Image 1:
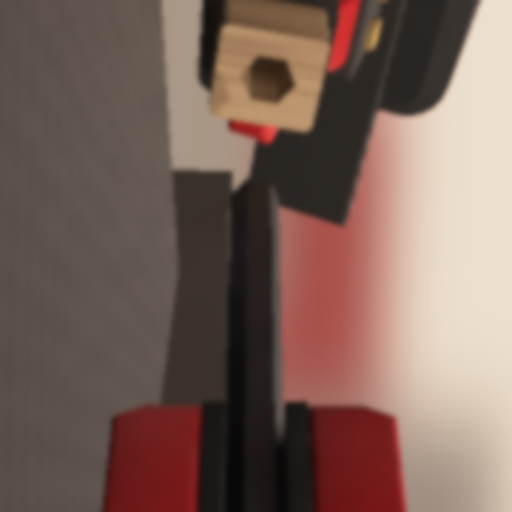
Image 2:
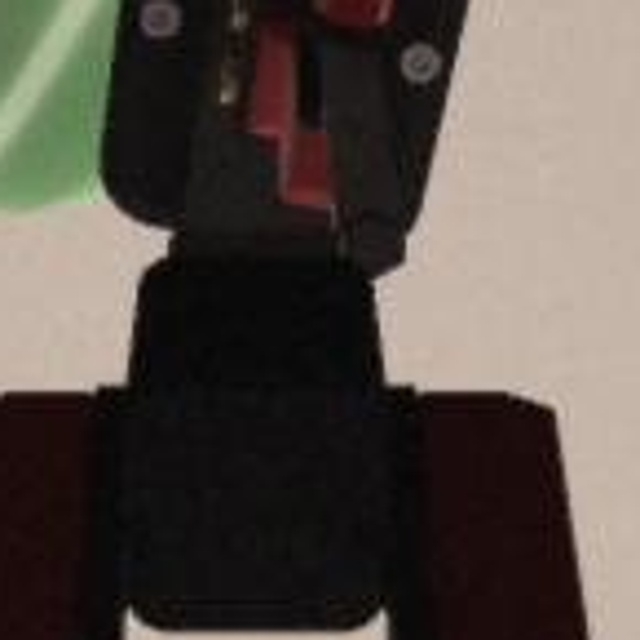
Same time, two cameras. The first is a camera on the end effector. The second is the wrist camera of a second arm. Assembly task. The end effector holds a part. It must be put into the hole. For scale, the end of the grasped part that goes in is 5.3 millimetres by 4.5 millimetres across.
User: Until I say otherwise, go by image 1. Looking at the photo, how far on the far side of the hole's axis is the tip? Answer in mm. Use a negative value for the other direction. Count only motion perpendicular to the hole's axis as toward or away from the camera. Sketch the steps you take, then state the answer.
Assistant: Image 1: tip at [254, 196], hole at [268, 80]
Image 2: tip at [371, 247], hole at [256, 316]
Let g be the gap along the axis, d the offset away from image 1's camera, and s the offset to the right in image 1
s ≈ -1.5 mm
In image 1 it looks 11.6 mm out along the axis: 0.48 g + 0.87 d + 0.01 s = 11.6
In image 2 it looks 7.7 mm across the axis (right is positive): 0.98 d - 0.18 s = 7.7
Solving: g = 10.5 mm, d = 7.6 mm
So: 7.6
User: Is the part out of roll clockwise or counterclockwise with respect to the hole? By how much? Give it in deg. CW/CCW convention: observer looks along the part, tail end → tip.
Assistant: 2 degrees clockwise
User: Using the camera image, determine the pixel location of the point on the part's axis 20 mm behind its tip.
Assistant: [254, 318]
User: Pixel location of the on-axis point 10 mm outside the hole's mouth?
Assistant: [268, 131]
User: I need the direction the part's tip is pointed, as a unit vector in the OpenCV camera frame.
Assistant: [-0.03, -0.75, 0.66]
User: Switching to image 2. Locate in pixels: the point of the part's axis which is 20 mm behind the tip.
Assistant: [357, 142]
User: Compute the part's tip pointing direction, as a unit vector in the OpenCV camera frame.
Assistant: [0.00, 0.53, -0.85]
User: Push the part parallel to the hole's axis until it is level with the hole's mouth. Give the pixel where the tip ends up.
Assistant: [380, 314]
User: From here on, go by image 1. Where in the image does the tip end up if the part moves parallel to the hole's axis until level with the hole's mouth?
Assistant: [254, 143]
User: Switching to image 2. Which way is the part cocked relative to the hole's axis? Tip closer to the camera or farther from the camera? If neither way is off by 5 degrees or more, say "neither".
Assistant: neither
